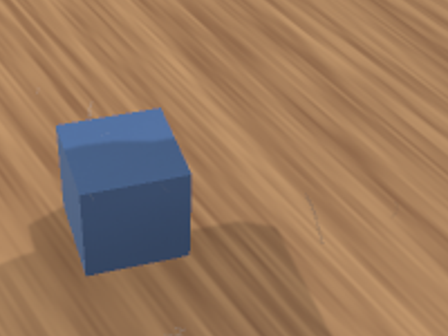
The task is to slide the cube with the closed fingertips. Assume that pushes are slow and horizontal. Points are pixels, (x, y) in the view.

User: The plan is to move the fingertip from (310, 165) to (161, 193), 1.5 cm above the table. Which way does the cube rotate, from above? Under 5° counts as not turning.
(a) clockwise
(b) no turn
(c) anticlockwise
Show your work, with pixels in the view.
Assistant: In the view, it goes mostly left.
The center of mass is at (123, 191). Projected to the push's height, it's at (123, 177).
The push's line passes below the center of mass.
Pushing left, below the center of mass, turns it clockwise.
Answer: a
